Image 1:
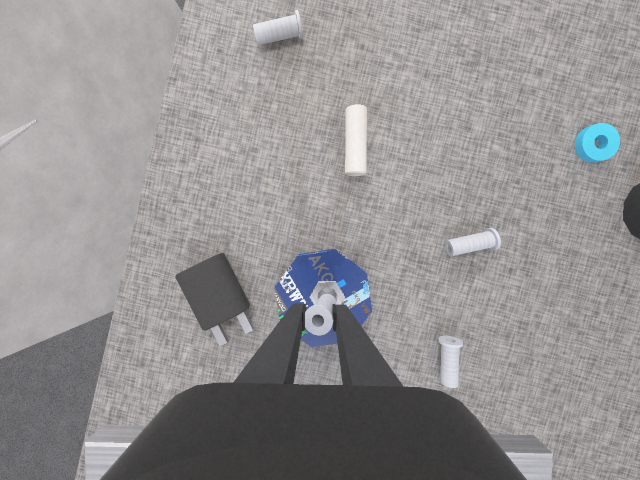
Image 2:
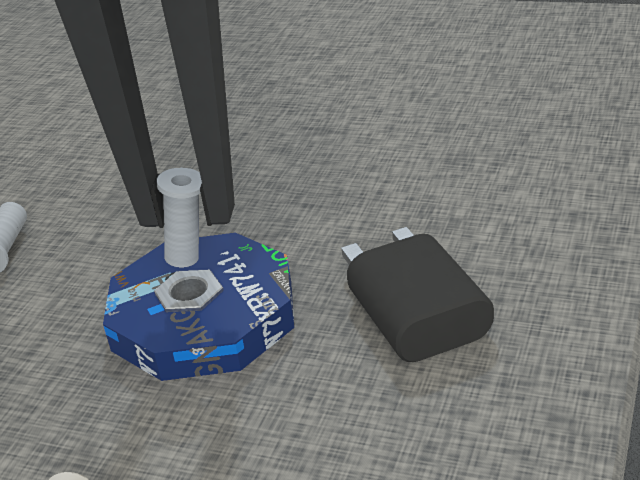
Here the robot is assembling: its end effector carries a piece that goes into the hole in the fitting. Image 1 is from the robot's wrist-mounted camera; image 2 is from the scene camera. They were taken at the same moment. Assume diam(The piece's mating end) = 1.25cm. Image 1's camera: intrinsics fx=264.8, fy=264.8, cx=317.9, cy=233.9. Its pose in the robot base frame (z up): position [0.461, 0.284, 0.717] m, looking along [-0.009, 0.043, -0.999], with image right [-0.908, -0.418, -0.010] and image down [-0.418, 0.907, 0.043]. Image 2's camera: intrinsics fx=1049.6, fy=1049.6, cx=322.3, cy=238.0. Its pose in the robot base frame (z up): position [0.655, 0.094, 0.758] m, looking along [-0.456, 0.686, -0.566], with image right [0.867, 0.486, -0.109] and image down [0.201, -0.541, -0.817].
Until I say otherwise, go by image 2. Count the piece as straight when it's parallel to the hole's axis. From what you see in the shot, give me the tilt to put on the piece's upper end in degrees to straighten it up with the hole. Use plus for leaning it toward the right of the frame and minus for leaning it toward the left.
-10°
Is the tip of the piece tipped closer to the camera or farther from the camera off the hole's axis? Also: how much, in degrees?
Farther, 3°
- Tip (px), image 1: (327, 302)
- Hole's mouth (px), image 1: (327, 297)
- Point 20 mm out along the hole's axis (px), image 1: (328, 305)
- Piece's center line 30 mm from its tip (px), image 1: (319, 318)
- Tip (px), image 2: (181, 257)
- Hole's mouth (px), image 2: (188, 288)
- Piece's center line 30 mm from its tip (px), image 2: (181, 189)
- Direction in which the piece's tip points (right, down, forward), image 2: [-0.07, 0.81, 0.58]
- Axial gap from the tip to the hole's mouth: 15 mm
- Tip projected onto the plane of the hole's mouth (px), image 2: (188, 288)
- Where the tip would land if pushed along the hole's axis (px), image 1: (326, 296)
